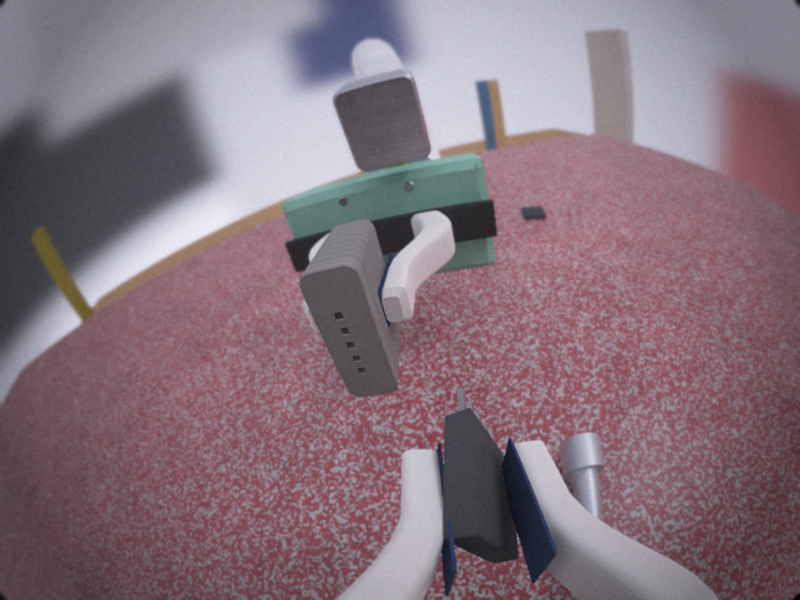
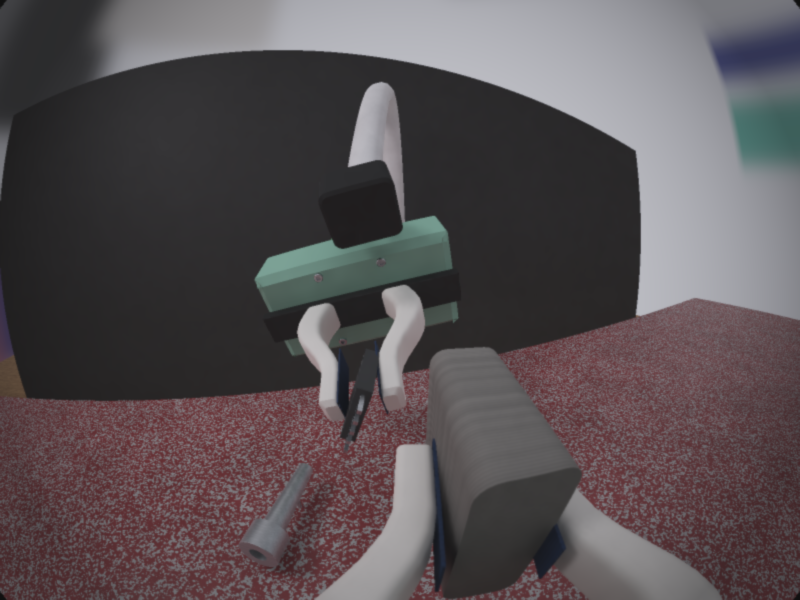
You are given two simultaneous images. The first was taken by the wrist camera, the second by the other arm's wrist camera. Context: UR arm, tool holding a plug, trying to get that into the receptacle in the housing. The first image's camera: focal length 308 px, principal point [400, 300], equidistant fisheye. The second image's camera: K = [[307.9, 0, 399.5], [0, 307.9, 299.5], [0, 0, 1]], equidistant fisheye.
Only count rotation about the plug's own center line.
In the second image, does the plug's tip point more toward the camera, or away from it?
toward
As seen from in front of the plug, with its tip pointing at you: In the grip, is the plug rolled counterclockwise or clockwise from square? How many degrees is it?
31° clockwise
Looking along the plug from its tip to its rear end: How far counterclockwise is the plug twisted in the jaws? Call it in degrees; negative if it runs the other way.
-31
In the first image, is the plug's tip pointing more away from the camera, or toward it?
away
